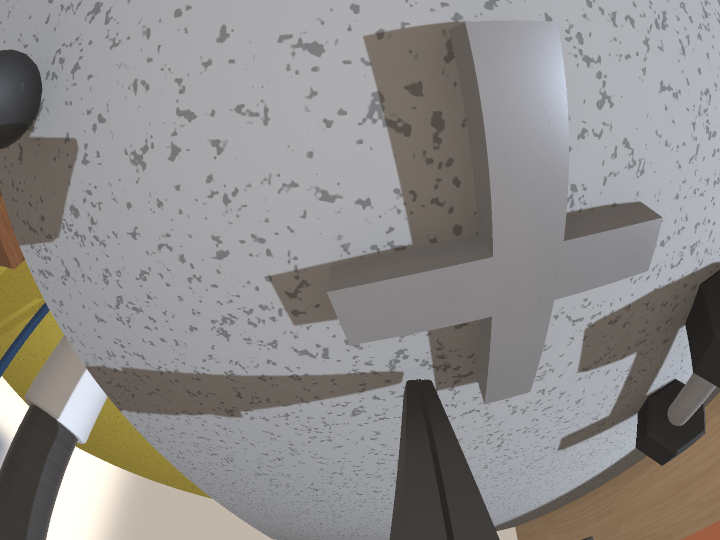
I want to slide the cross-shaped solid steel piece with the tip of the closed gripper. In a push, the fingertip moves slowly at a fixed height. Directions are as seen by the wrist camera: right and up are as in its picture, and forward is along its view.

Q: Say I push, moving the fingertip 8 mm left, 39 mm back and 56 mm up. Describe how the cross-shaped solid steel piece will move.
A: It slides, and turns clockwise by about 30° (seen from above).

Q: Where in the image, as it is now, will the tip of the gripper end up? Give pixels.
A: [420, 236]

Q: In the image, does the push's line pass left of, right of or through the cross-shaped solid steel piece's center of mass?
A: Left of it

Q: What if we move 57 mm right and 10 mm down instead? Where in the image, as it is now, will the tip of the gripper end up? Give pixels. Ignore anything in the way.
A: [533, 394]
